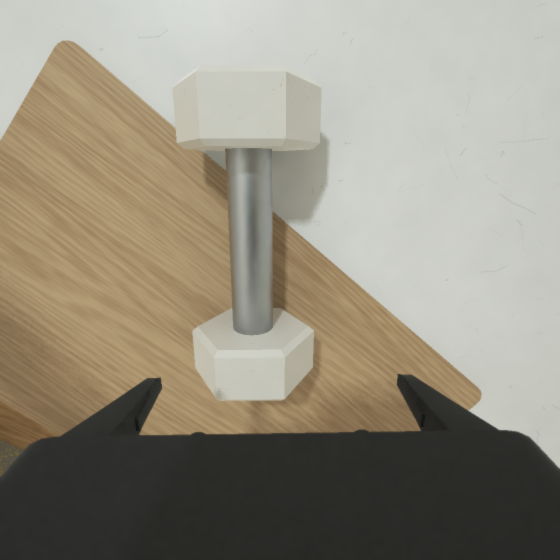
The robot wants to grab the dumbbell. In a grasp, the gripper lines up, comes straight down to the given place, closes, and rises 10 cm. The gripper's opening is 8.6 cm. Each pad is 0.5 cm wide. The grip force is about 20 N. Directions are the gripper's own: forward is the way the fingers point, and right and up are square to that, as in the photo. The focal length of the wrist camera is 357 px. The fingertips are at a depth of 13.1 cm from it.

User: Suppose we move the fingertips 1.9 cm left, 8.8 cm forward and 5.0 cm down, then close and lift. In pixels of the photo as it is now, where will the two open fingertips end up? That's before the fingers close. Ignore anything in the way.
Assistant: [183, 370] and [317, 368]

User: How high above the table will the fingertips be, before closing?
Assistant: 2.6 cm

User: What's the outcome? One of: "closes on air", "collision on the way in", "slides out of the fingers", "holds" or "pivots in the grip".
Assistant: slides out of the fingers

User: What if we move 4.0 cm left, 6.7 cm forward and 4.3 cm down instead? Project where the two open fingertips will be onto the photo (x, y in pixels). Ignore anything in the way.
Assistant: [135, 380] and [284, 378]

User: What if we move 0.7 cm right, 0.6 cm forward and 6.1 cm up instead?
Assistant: [166, 212] and [428, 209]

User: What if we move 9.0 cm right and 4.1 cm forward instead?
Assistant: [378, 330] and [558, 327]

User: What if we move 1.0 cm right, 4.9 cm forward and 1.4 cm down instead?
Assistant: [214, 349] and [383, 347]
